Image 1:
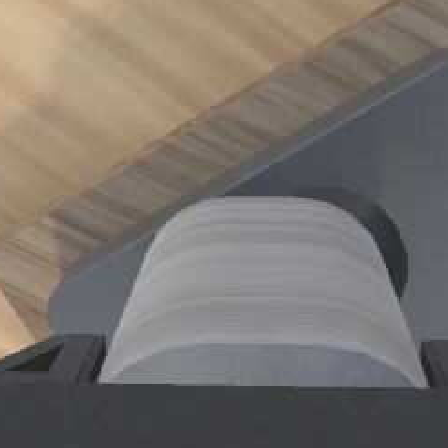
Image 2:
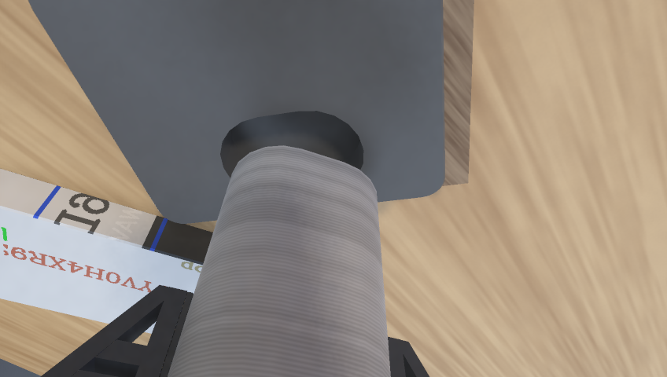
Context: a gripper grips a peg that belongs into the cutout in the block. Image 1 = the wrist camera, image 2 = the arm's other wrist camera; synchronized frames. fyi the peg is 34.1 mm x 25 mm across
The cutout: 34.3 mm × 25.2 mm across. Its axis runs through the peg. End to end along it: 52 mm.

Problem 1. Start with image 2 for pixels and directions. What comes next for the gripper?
Twist the peg 31° counterclockwise, as seen from its back end. Shift the peg 0.004 m left and 0.004 m toward the camera. Then guide it straight in.

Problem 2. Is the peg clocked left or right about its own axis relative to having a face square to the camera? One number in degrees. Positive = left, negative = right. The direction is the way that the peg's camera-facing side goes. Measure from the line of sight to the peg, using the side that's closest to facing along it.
-14
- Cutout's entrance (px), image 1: (295, 284)
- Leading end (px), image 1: (263, 284)
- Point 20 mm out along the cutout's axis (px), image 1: (299, 335)
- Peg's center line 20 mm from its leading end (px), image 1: (263, 339)
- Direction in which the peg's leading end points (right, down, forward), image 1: [0.02, -0.29, 0.96]
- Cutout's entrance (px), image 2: (291, 159)
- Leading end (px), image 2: (304, 195)
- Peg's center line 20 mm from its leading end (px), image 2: (296, 265)
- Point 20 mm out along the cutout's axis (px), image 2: (282, 219)
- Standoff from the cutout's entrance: 0.008 m
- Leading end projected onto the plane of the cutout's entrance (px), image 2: (307, 173)
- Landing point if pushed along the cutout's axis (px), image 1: (263, 266)
